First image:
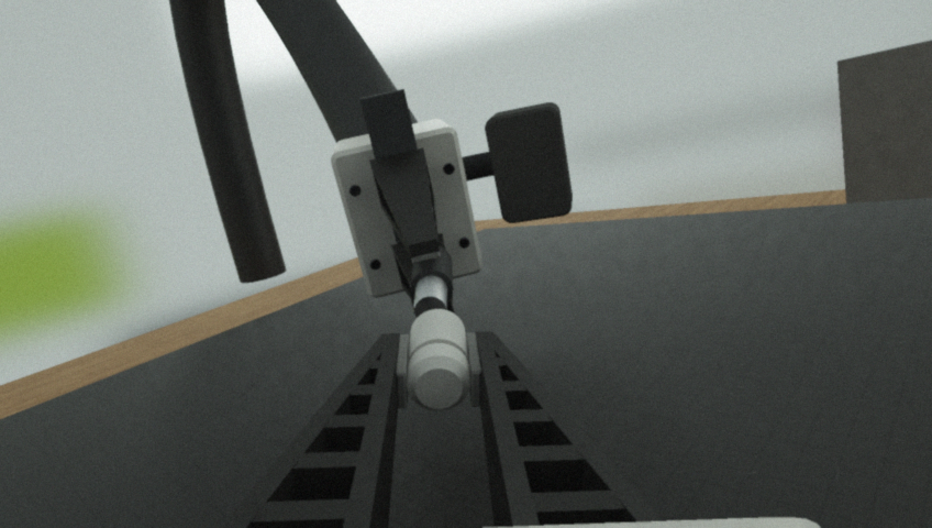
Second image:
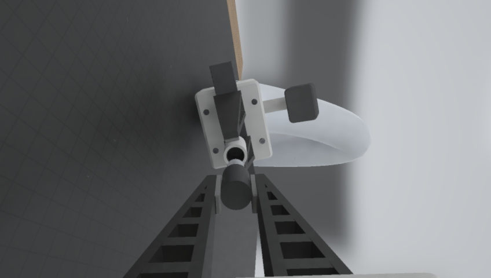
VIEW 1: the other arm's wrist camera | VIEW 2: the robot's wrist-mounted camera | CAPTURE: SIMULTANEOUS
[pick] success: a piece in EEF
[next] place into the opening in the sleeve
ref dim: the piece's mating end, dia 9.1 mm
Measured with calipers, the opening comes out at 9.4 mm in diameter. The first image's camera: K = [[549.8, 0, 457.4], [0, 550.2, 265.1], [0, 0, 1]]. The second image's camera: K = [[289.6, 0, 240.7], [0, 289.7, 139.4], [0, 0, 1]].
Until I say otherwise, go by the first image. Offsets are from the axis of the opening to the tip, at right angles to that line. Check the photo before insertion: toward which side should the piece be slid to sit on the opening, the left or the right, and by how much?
The right, 1.9 mm
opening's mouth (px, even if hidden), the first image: [437, 333]
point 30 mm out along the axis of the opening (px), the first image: [437, 286]
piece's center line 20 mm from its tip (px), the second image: [235, 181]
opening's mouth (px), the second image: [235, 155]
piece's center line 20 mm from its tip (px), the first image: [432, 282]

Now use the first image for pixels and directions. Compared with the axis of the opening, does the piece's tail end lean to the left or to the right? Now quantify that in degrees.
1.1° right

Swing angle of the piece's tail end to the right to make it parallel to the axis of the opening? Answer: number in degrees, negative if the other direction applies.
-1.1
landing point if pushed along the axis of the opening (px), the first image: [430, 335]
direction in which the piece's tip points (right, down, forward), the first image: [0.02, 0.36, -0.93]
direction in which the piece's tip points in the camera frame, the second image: [-0.03, -0.22, 0.97]
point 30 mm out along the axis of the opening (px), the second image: [235, 175]
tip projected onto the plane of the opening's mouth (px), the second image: [235, 159]
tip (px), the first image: [430, 311]
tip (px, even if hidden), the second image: [235, 167]

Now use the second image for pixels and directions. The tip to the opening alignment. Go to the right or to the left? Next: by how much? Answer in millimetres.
0.1 mm left

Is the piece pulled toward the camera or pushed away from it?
pushed

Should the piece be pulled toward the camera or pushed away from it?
pulled

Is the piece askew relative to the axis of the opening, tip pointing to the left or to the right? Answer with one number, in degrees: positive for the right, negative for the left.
-0.2
